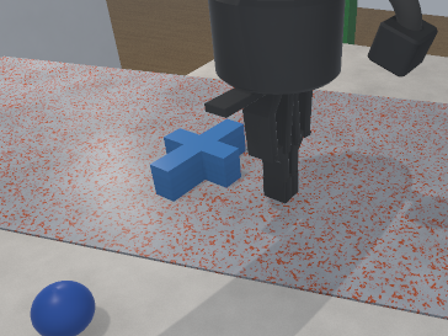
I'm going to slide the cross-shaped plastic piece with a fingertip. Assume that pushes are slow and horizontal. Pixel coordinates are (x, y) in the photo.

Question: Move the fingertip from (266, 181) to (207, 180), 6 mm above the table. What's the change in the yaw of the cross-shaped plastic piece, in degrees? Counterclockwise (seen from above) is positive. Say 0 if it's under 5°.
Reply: -18

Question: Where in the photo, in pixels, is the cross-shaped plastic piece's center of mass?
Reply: (202, 157)
